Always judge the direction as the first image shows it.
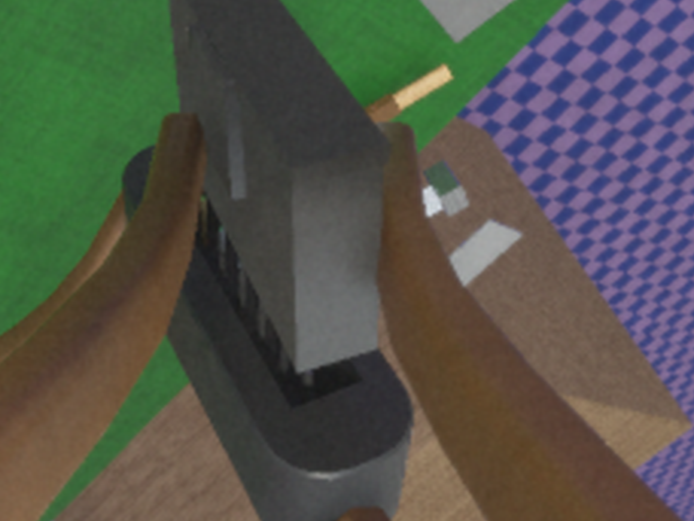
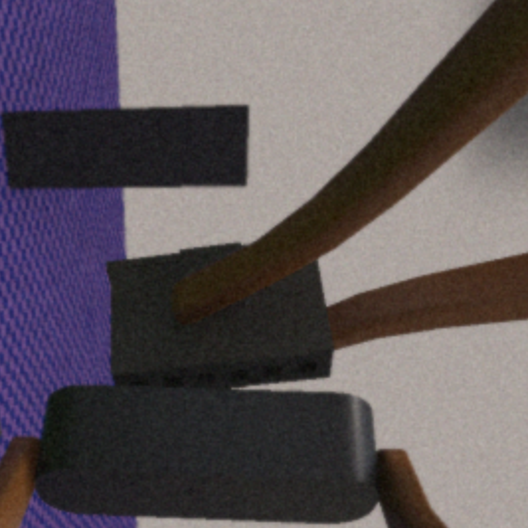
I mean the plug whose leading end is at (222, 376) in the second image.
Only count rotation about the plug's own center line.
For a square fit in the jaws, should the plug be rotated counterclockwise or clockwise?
Clockwise
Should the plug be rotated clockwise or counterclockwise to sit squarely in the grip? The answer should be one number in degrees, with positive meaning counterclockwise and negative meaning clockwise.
-22
